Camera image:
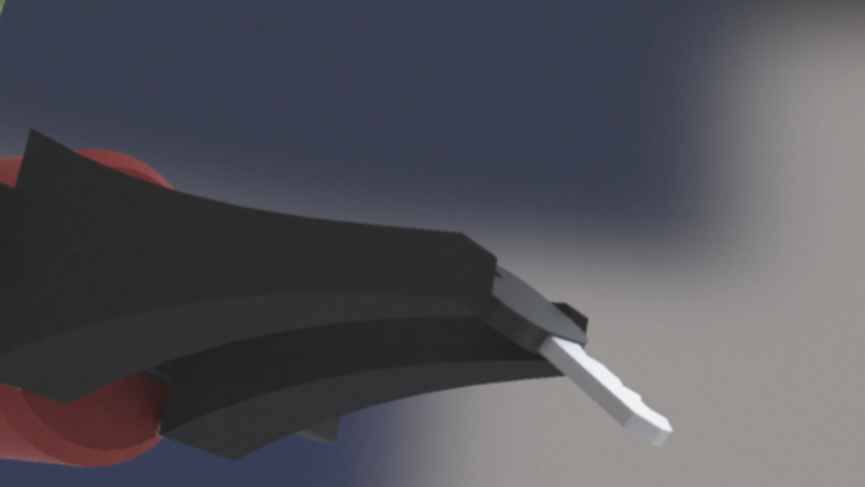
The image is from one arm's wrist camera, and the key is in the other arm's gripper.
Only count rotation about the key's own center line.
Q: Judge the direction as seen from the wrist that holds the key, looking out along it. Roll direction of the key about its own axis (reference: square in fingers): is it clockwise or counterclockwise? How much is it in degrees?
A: Clockwise, 7.2°
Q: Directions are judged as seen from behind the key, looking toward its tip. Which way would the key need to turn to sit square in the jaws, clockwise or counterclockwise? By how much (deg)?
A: Counterclockwise, 7.2°
